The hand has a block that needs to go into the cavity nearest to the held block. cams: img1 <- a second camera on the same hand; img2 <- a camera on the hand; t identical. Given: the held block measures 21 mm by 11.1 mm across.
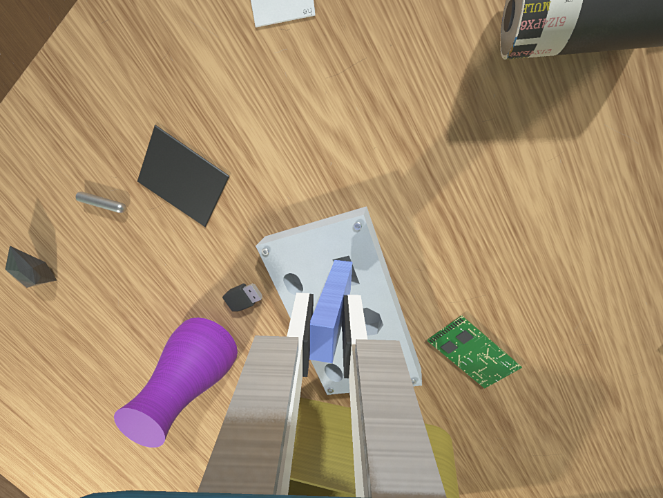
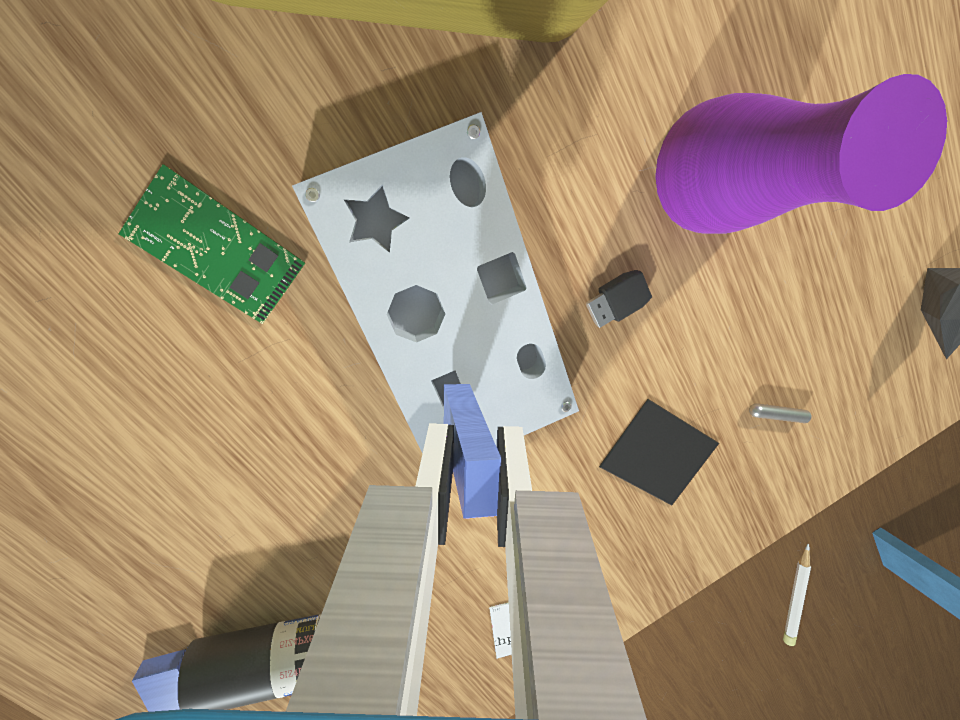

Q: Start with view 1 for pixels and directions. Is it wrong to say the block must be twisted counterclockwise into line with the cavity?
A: No
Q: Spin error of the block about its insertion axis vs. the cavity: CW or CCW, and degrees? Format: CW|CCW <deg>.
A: CW 22
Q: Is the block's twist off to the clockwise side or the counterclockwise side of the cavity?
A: clockwise
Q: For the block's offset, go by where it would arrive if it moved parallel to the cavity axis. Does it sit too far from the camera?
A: No.
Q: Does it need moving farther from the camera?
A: Yes.
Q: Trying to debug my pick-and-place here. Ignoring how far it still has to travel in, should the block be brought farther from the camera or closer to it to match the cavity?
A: Farther
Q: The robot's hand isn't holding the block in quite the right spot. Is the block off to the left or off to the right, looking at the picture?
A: It's off to the left.
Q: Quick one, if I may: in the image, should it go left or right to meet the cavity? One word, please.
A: right
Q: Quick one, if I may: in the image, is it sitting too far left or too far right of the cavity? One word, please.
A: left
